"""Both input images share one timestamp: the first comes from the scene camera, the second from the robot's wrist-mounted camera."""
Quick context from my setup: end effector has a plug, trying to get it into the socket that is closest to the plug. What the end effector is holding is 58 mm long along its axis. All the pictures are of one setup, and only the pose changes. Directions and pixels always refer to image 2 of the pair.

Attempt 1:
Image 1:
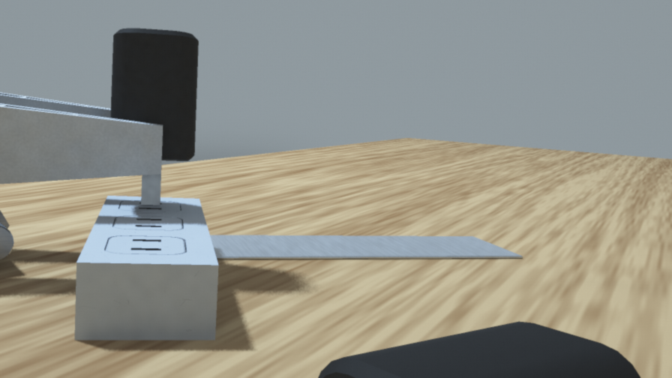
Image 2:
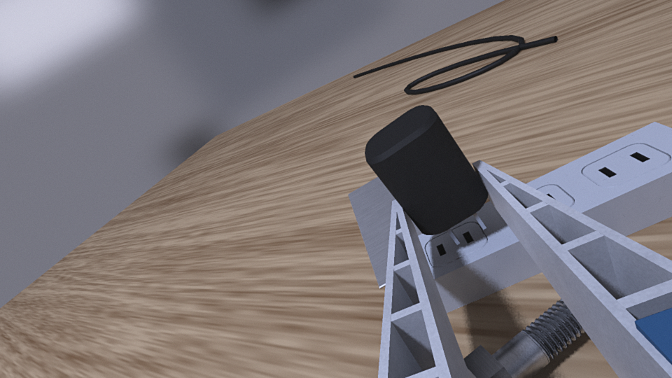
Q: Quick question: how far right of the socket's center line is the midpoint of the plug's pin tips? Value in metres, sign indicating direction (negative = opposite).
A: +0.0078
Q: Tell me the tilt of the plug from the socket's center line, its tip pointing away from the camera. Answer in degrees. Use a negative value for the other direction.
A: 0
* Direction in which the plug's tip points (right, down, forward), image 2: [0.60, 0.72, 0.34]

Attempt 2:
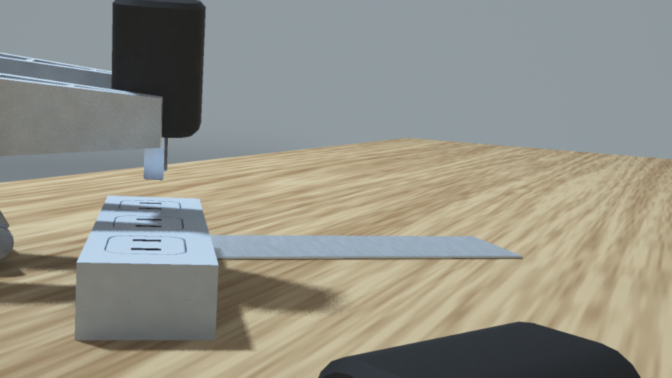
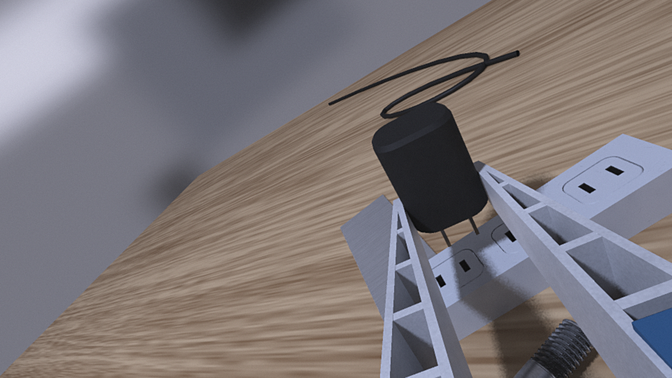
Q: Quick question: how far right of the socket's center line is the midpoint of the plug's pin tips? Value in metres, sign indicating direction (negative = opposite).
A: +0.0127
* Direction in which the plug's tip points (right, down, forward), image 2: [0.48, 0.79, 0.38]
